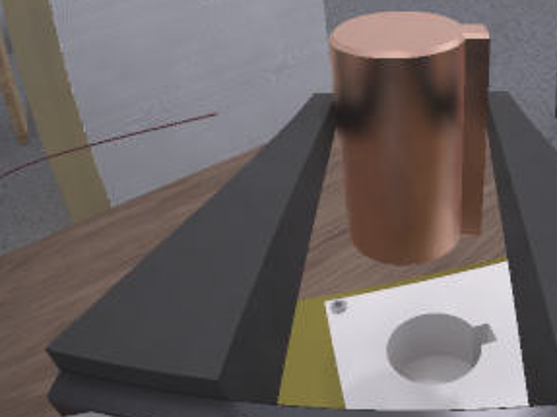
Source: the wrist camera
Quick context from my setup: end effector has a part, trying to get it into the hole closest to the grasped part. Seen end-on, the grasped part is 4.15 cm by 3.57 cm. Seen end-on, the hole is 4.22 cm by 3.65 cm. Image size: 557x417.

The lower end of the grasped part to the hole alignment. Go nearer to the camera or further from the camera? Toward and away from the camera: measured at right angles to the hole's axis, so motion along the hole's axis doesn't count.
nearer

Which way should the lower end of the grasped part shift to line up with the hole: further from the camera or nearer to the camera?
nearer

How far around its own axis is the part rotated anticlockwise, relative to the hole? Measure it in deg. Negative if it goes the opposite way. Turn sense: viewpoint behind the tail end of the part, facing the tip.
-16

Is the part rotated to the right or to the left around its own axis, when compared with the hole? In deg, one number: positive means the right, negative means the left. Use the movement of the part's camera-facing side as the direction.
-16

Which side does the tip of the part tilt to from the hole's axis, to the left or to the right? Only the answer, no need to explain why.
left

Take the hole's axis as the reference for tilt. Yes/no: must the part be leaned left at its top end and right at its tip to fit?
yes

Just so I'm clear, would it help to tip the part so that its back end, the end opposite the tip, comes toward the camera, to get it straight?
No
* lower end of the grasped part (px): (405, 230)
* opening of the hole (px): (433, 347)
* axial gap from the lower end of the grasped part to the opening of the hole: 57.1 mm
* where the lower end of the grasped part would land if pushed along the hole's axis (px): (417, 344)
